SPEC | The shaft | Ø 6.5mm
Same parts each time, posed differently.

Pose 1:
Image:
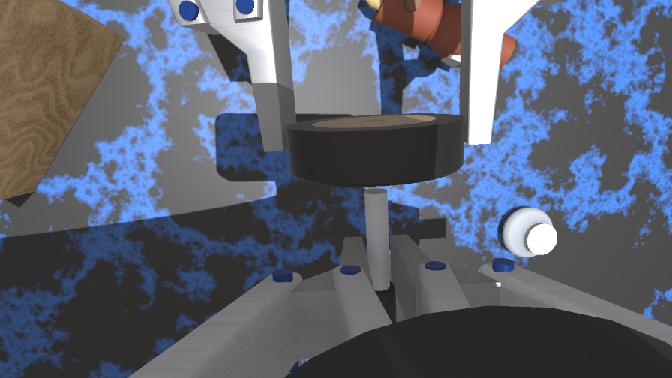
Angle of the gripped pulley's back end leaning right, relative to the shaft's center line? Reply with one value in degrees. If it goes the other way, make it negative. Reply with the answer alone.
0
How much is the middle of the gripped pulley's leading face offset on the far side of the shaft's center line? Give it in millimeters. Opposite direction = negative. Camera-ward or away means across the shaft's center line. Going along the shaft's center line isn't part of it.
0
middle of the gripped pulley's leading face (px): (374, 166)
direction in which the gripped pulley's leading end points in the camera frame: [0.06, 0.97, 0.25]

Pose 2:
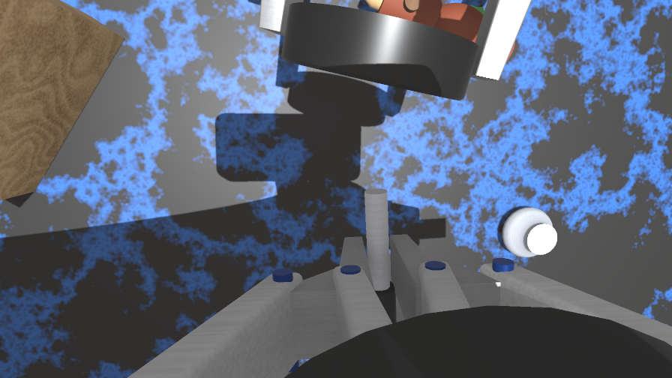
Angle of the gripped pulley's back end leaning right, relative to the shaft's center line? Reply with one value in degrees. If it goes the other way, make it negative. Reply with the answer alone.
16
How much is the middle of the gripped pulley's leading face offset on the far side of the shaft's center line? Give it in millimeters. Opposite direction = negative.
-2
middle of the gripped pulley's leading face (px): (371, 80)
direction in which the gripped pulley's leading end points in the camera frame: [-0.21, 0.93, 0.29]

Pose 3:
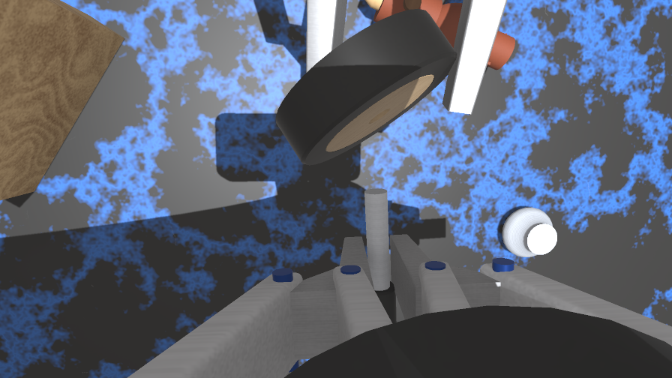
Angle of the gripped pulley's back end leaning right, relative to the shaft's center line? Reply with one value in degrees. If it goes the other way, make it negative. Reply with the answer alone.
-31
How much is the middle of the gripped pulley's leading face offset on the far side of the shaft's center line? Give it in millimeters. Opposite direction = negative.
-4
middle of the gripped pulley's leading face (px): (379, 116)
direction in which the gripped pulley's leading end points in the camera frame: [0.54, 0.84, -0.08]

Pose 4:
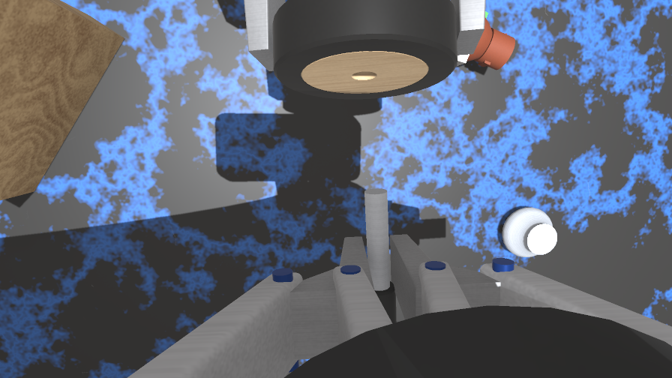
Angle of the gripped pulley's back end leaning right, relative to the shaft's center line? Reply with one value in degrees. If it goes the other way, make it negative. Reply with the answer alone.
1
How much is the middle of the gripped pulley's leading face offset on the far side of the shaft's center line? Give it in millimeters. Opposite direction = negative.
0
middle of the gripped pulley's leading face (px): (364, 75)
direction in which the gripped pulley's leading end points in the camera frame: [0.02, 1.00, -0.04]

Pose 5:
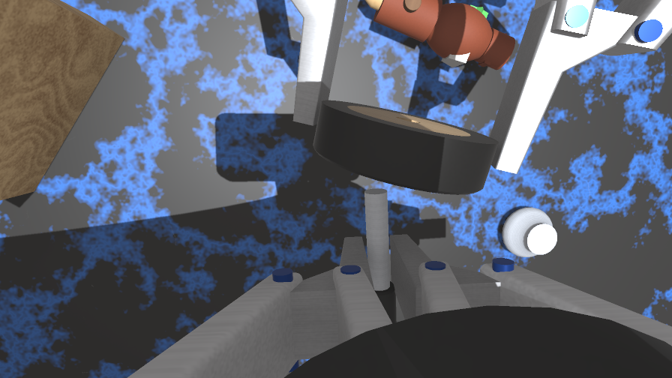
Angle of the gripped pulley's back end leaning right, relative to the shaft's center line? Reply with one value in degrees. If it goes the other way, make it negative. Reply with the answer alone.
16
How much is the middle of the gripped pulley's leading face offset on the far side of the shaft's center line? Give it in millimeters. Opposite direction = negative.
0
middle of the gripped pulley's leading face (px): (396, 164)
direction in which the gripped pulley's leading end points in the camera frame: [-0.21, 0.94, 0.29]

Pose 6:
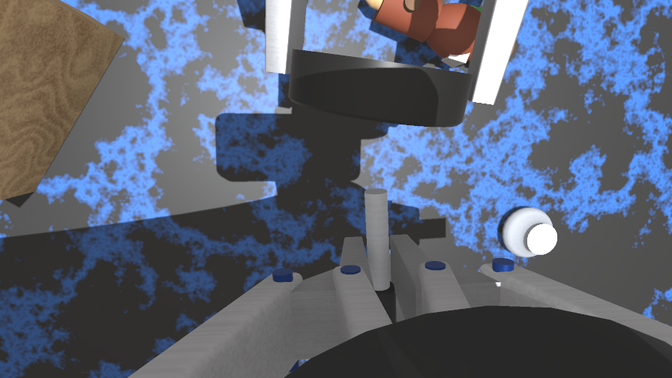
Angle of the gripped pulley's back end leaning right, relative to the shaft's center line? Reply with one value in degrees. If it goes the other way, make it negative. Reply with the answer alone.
11
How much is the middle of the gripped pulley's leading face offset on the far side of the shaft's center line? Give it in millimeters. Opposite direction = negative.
2
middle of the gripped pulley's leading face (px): (373, 109)
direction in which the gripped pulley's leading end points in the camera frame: [-0.13, 0.94, 0.31]

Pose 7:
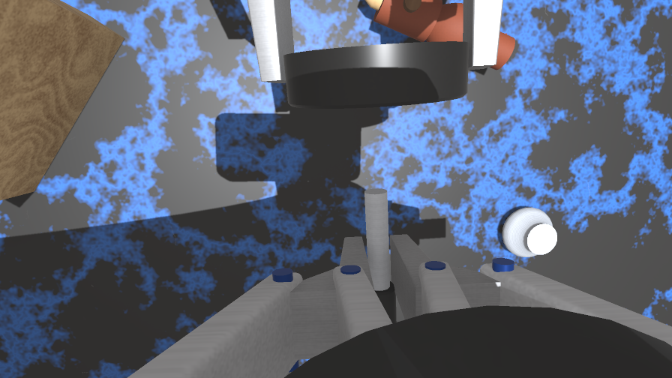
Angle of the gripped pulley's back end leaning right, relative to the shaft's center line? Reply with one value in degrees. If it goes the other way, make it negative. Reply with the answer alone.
0
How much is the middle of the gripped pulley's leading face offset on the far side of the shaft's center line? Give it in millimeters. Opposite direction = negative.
1
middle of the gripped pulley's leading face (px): (375, 99)
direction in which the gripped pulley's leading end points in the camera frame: [0.06, 0.96, 0.29]

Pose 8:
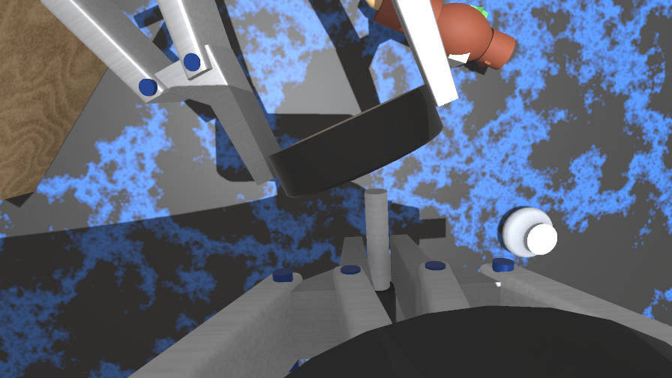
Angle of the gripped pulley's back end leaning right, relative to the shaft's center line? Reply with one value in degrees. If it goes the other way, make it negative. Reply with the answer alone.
-21
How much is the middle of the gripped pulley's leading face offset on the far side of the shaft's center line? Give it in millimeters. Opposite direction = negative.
2
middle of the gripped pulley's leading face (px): (363, 161)
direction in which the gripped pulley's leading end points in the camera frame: [0.41, 0.90, 0.16]
